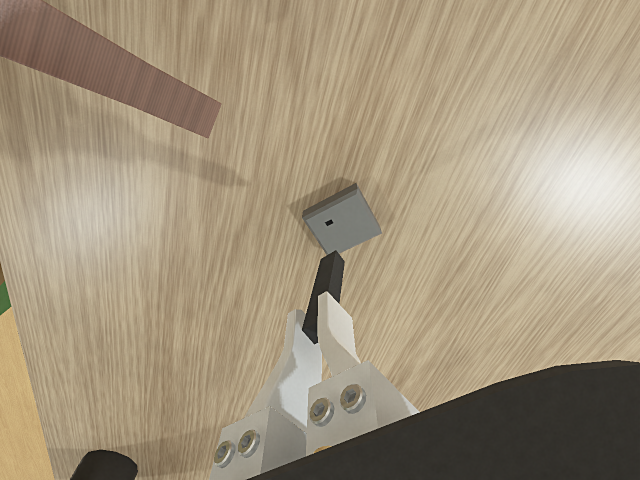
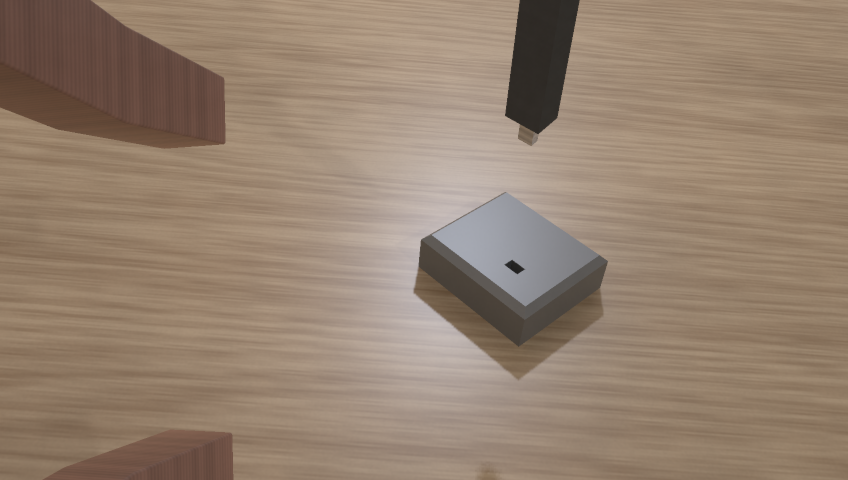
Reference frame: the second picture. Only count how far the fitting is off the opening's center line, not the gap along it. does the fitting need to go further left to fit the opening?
no

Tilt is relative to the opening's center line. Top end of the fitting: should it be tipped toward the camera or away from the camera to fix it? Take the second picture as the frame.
away

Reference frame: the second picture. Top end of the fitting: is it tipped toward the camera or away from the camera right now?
toward

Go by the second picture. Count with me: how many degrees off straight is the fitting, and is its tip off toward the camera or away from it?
7.7 degrees, away from the camera.

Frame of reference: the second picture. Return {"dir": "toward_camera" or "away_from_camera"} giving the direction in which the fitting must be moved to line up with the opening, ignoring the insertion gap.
{"dir": "toward_camera"}

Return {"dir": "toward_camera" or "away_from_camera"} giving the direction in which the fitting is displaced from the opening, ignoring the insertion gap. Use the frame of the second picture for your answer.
{"dir": "away_from_camera"}

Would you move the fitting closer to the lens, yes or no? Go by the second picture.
Yes
